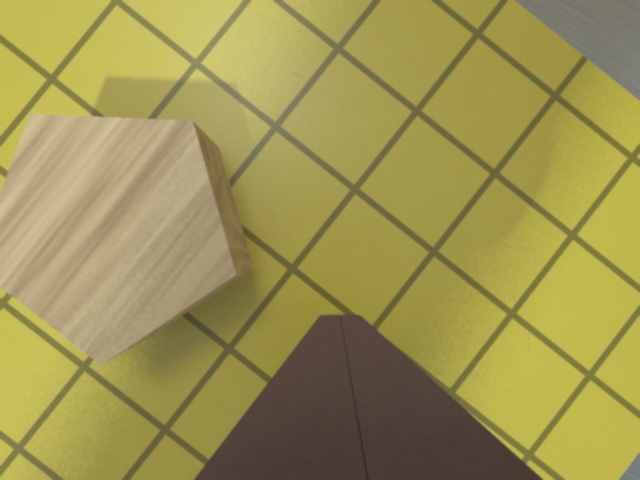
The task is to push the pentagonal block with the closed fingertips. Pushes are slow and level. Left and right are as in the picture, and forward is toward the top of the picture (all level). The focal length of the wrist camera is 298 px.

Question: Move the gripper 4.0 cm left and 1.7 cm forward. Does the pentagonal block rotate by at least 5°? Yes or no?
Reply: No
